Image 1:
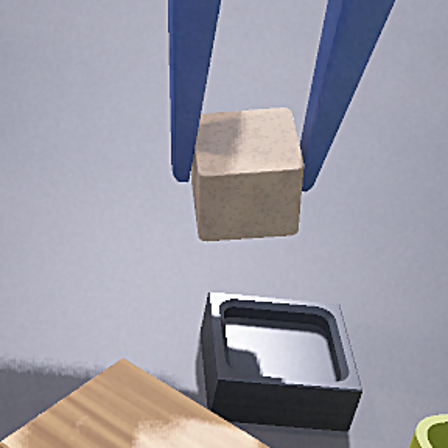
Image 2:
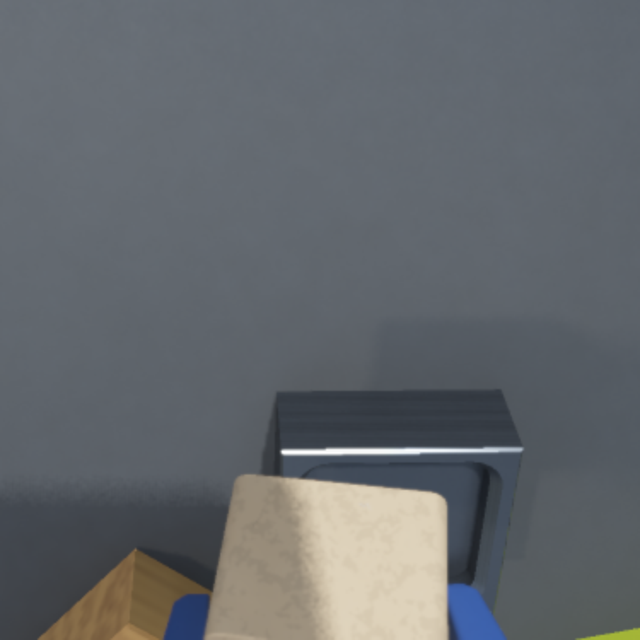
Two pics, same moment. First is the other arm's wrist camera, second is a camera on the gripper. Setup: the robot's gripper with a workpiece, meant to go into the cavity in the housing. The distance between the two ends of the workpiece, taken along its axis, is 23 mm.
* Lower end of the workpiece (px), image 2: [337, 546]
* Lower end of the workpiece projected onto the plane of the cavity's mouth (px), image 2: [320, 421]
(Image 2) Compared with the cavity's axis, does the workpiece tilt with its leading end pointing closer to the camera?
Yes
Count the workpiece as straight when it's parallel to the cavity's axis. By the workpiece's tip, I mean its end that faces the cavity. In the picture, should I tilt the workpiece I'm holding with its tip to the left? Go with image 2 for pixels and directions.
Yes
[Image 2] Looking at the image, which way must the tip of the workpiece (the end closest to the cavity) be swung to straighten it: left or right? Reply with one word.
left
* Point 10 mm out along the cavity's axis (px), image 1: [290, 310]
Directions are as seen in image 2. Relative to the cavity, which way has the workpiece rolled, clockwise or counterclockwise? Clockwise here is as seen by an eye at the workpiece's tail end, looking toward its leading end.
Counterclockwise
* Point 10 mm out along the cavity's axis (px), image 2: [403, 586]
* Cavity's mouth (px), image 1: [282, 338]
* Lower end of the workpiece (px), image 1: [243, 206]
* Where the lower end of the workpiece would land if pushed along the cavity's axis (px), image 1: [227, 280]
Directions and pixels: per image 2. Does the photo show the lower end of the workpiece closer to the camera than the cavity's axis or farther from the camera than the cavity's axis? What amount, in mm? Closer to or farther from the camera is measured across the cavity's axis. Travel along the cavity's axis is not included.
28.2 mm closer
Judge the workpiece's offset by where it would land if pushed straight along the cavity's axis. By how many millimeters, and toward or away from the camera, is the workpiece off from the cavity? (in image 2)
28.2 mm toward the camera.
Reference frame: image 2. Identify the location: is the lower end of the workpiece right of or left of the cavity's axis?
Left
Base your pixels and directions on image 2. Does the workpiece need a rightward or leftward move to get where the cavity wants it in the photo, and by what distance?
Rightward, 8.7 mm
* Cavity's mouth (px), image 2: [393, 539]
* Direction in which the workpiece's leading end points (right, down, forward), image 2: [0.15, -0.58, 0.80]
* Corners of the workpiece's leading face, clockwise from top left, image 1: [190, 179], [285, 172], [299, 235], [198, 242]
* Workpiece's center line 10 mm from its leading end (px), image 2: [331, 613]
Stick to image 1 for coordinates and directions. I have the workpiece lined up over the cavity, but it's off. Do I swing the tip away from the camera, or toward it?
Toward the camera.
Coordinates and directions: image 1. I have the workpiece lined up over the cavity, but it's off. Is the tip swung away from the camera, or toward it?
Away from the camera.
